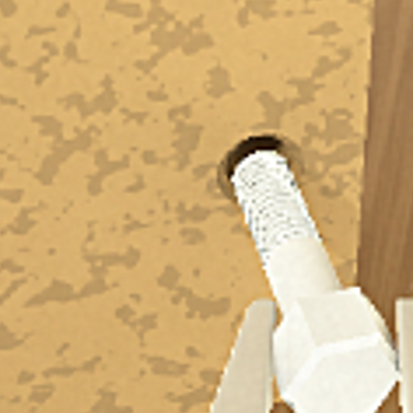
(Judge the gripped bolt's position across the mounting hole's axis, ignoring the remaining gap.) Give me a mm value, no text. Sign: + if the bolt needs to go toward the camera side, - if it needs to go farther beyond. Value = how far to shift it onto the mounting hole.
-1
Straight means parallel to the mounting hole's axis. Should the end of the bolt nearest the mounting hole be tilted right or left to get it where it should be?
right
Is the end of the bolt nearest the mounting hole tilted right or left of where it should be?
left
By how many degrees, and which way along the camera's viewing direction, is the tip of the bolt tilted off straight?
2° toward the camera
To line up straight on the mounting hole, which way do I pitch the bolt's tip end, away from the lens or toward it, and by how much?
Away from the lens, 2°
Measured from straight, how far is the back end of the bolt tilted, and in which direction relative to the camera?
2°, away from the camera
